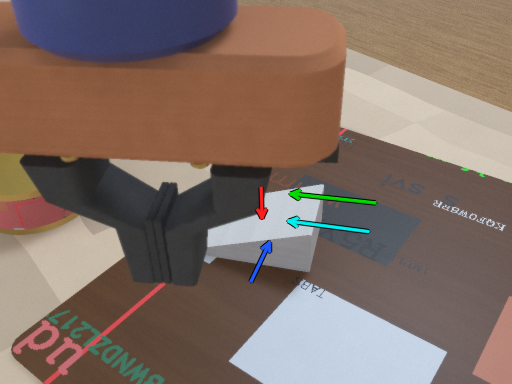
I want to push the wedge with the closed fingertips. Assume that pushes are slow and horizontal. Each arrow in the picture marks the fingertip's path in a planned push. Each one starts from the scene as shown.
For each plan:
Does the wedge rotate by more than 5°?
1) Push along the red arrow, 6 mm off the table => Yes.
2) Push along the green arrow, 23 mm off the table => Yes.
